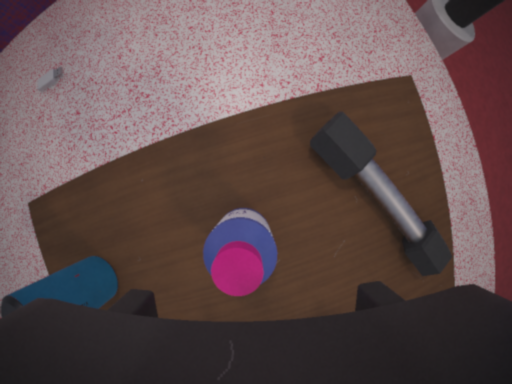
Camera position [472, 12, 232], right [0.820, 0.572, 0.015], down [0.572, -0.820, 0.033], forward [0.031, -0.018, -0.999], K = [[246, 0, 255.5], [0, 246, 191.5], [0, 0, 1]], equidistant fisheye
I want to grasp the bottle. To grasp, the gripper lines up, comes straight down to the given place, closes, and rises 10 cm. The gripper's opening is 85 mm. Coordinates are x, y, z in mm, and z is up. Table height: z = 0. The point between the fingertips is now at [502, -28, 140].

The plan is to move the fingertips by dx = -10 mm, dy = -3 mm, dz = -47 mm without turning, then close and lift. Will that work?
Yes.
